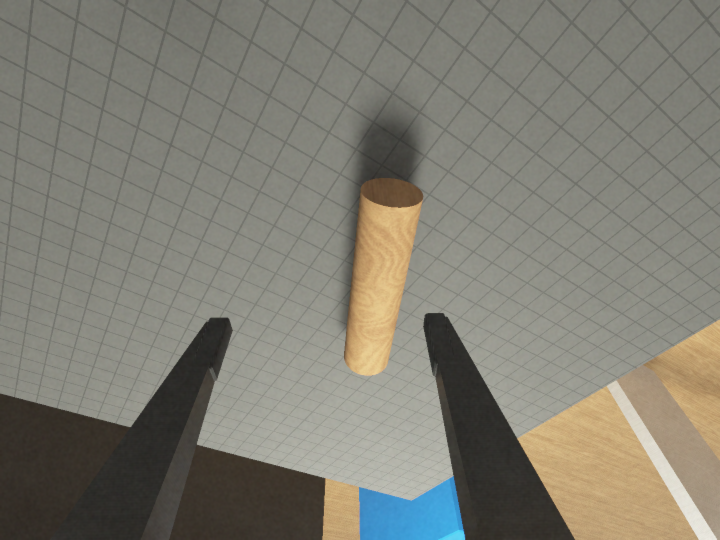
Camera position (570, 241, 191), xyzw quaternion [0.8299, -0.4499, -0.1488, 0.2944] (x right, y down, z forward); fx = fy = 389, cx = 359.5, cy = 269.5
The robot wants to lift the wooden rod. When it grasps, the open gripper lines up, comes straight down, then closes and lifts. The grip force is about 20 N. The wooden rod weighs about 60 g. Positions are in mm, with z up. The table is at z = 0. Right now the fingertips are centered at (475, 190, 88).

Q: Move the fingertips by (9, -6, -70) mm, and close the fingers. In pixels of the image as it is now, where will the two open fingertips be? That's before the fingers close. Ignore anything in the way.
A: (282, 217) and (424, 215)

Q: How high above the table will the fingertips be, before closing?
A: 18 mm

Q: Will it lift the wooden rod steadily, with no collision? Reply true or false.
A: true
